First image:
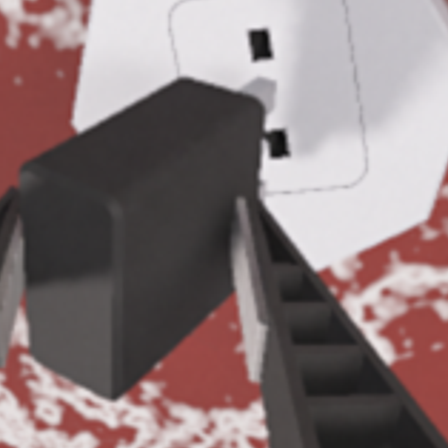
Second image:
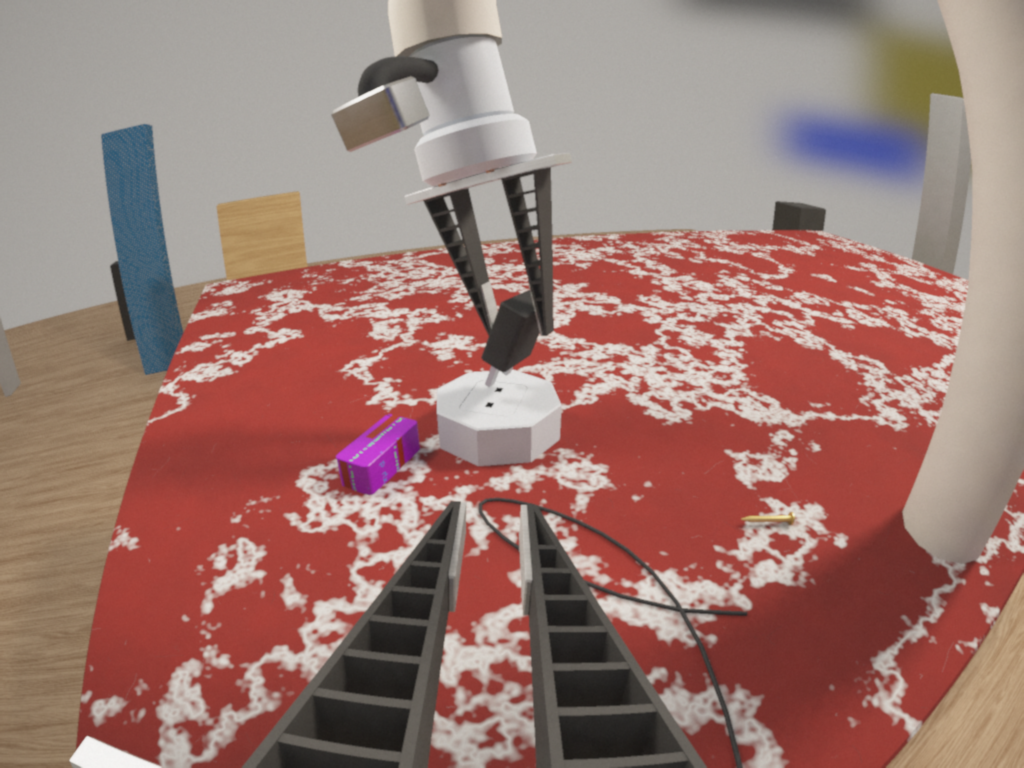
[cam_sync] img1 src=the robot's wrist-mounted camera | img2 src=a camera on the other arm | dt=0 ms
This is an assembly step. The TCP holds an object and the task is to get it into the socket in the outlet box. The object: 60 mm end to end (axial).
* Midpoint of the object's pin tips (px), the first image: (263, 143)
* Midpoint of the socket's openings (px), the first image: (269, 95)
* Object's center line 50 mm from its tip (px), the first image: (107, 262)
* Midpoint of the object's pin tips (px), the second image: (497, 378)
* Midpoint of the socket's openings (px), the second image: (494, 397)
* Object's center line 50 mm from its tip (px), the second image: (522, 315)
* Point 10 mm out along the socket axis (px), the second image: (494, 383)
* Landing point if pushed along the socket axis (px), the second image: (498, 393)
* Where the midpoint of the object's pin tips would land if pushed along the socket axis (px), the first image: (270, 122)
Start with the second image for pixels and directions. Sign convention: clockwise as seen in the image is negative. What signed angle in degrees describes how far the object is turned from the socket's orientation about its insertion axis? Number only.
-15
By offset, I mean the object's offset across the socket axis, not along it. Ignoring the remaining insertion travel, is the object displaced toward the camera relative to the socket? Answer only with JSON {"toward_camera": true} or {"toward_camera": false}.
{"toward_camera": false}
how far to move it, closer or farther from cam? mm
closer, 5.5 mm
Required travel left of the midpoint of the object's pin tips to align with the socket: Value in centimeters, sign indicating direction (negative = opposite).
0.25
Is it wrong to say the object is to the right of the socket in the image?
No
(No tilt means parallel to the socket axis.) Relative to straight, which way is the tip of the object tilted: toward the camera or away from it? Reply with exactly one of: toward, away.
away
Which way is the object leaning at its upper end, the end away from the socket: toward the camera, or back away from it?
Toward the camera
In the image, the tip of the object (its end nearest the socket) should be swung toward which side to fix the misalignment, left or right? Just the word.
right
